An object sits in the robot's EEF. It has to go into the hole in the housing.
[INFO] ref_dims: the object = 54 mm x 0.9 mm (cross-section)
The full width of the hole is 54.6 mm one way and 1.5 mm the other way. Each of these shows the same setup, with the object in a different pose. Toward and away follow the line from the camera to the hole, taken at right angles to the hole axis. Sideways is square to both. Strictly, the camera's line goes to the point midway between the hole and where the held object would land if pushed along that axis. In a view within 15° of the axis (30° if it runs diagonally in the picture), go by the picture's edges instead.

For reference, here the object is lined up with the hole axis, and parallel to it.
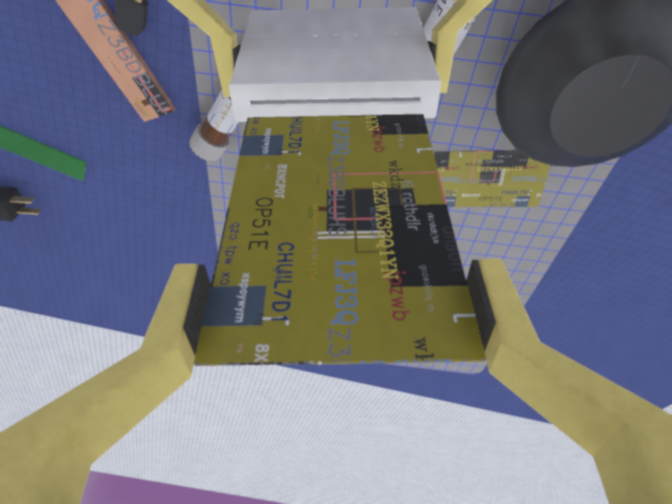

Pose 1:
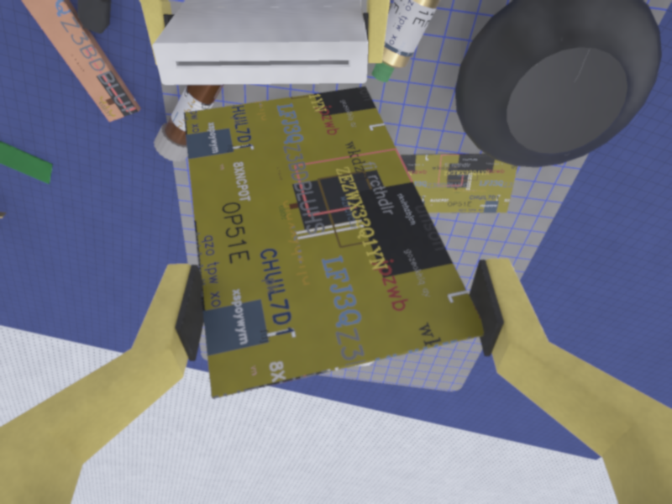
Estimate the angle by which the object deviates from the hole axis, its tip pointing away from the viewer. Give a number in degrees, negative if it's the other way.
-5
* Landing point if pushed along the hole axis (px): (281, 75)
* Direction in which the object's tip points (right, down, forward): [-0.24, -0.77, 0.59]

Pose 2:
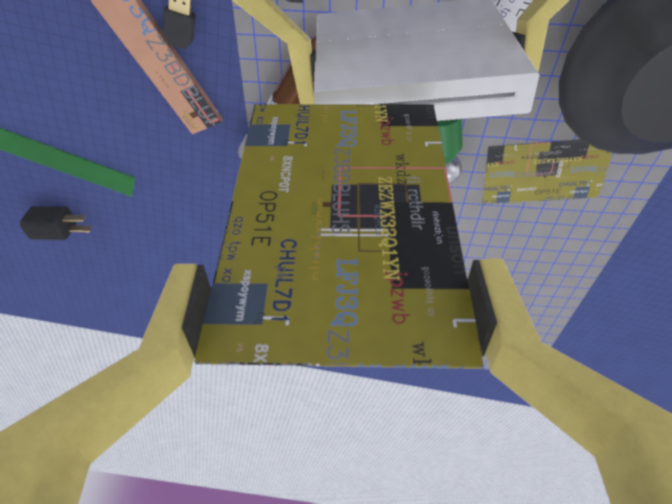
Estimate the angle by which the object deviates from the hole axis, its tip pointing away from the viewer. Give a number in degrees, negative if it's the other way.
-3
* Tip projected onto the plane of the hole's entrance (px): (343, 102)
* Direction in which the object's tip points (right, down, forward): [0.03, -0.77, 0.64]

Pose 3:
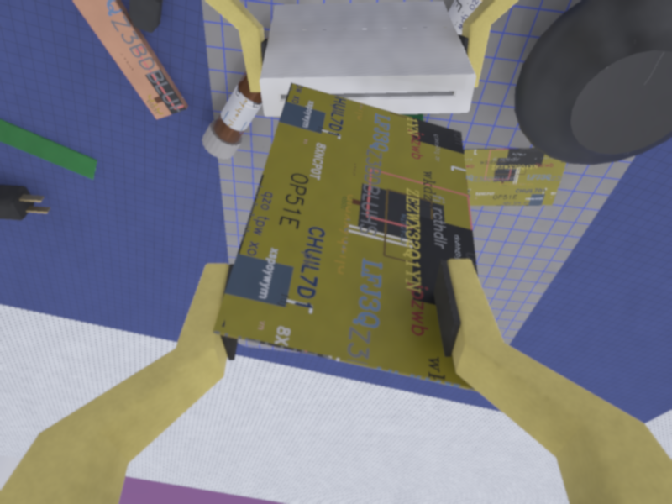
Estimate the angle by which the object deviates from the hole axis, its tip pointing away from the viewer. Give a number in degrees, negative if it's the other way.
-1
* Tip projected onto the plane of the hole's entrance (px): (375, 95)
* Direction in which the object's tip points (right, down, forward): [0.10, -0.75, 0.65]

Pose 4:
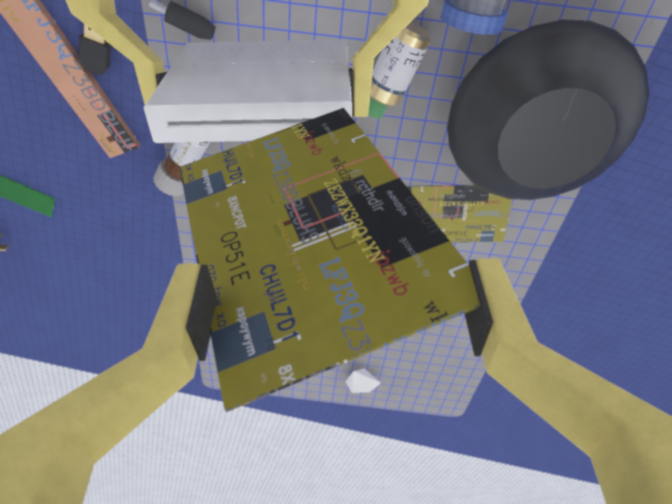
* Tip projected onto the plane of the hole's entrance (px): (266, 122)
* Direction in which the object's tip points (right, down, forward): [-0.32, -0.64, 0.70]

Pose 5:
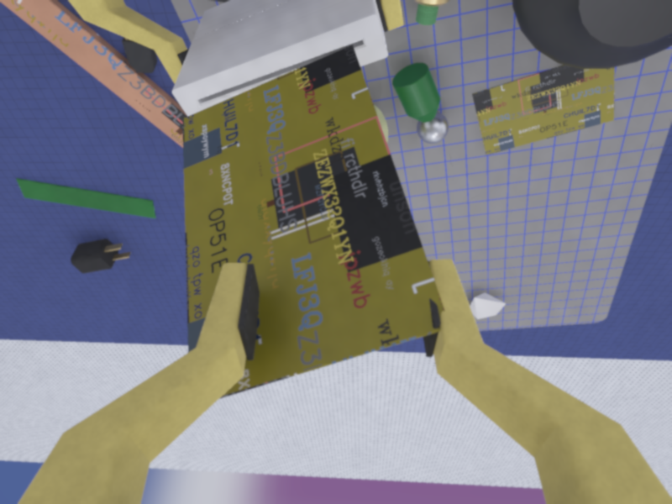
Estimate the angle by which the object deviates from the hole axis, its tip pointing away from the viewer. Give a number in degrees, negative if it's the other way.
-7
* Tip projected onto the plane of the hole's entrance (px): (267, 68)
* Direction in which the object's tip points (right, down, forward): [-0.19, -0.83, 0.53]

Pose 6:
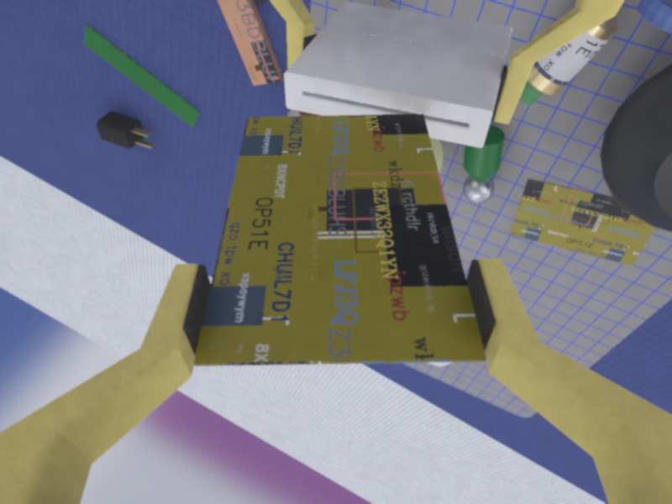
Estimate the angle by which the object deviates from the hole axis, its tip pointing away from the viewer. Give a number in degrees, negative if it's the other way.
10
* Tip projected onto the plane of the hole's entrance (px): (345, 100)
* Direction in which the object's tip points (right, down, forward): [-0.01, -0.73, 0.69]

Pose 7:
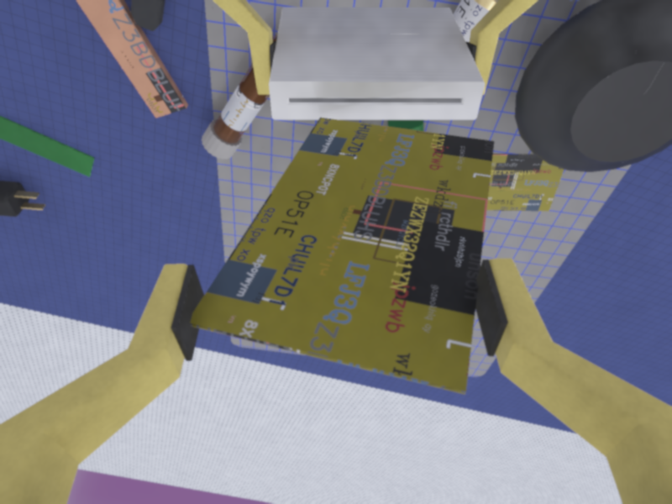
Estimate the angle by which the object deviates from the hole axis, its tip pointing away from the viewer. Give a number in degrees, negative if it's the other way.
6
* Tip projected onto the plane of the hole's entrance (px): (400, 113)
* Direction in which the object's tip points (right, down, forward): [0.29, -0.67, 0.69]
